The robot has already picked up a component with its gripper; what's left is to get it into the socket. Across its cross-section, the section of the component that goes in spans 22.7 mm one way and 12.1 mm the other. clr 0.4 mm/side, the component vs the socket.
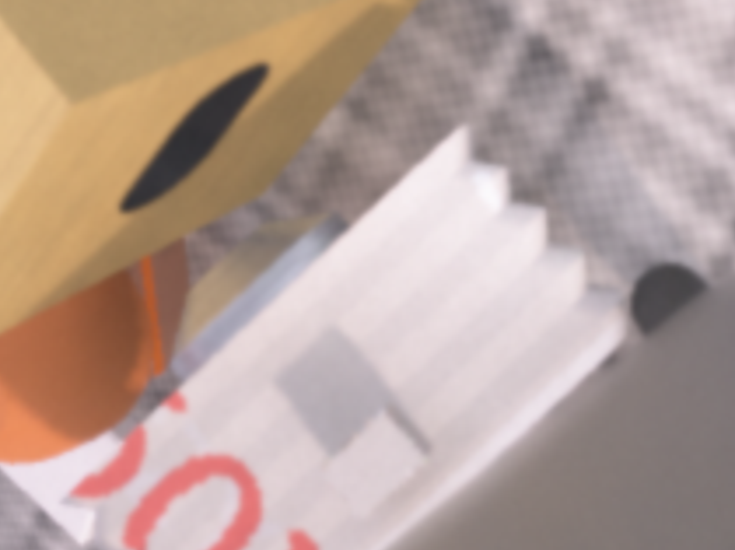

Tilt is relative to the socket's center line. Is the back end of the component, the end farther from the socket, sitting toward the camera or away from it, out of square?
Away from it
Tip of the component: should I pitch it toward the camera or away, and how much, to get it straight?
Away, 5°
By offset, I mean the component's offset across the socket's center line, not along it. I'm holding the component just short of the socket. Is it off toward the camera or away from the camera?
It's off away from the camera.
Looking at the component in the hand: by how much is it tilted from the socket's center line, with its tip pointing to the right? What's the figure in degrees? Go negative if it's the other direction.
-2
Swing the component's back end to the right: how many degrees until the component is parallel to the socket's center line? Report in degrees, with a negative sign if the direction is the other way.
-2
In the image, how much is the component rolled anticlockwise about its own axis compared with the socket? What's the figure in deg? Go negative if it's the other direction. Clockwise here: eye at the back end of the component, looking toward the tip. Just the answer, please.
-35
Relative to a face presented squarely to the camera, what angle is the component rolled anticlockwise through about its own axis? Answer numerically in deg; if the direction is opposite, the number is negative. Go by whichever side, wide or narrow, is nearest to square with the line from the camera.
11
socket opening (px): (194, 139)
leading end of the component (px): (227, 258)
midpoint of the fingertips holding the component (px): (476, 538)
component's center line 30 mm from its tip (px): (428, 482)
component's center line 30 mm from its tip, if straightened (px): (420, 490)
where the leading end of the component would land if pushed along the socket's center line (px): (164, 181)
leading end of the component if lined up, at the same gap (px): (260, 218)
